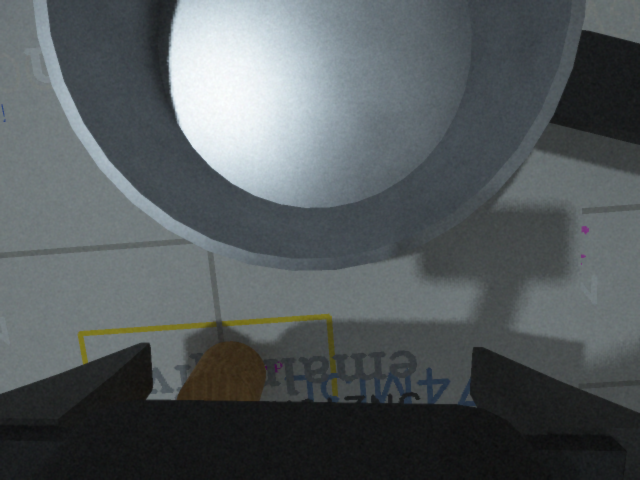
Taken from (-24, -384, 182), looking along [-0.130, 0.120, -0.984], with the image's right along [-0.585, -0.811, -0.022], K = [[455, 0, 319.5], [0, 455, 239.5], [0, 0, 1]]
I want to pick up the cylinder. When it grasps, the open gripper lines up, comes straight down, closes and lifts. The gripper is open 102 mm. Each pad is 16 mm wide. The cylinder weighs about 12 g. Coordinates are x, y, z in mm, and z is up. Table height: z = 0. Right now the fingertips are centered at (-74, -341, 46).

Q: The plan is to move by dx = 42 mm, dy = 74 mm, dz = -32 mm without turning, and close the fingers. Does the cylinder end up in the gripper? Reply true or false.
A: false
